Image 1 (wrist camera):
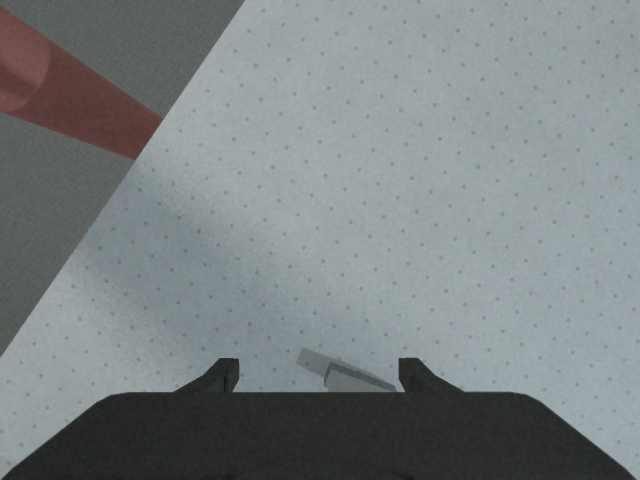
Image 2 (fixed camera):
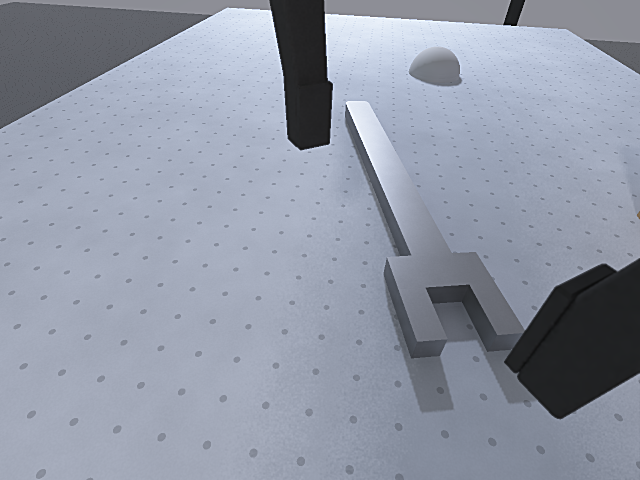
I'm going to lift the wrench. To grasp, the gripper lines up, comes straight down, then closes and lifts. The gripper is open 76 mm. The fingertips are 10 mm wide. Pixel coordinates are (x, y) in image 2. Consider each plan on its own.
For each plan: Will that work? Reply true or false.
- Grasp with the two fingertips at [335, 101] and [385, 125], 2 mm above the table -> false
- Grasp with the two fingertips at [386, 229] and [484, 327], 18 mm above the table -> false
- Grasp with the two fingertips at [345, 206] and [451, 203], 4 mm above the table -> true
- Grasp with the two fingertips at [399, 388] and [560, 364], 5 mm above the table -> false
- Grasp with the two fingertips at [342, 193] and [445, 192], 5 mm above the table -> true
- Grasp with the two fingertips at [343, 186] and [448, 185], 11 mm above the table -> true
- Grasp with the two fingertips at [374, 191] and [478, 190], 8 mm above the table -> true
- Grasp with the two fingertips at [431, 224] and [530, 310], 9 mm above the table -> false
